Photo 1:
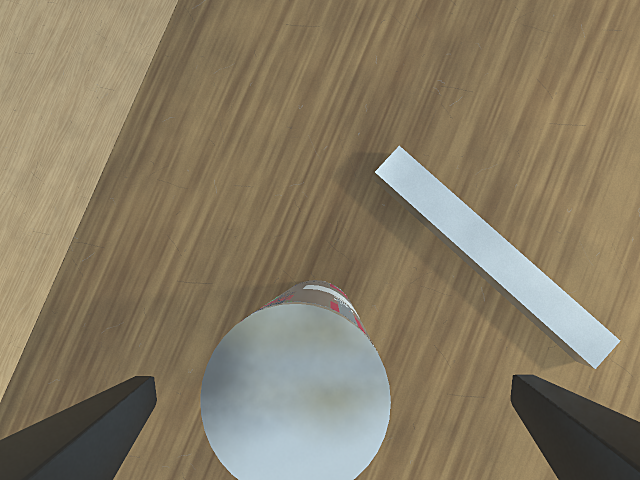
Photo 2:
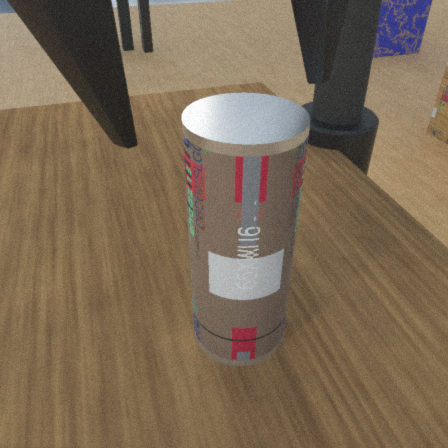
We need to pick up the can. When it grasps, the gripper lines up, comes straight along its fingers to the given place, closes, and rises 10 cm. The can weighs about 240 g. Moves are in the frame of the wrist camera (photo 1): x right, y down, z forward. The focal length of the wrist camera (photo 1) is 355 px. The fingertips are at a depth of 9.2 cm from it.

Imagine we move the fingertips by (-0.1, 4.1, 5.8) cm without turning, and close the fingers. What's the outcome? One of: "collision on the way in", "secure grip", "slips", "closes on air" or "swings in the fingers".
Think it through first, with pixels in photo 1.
Open fingertips: (217, 427) and (435, 427)
Their height above the table: 8.0 cm
Way in: clear.
Between the pads: nothing. They close 0.1 cm to the side of it.
Answer: closes on air

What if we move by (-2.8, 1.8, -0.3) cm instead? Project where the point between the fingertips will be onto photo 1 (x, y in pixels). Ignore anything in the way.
(218, 468)

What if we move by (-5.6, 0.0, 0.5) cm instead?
(127, 380)

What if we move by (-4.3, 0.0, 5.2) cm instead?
(221, 334)

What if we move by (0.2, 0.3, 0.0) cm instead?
(340, 398)
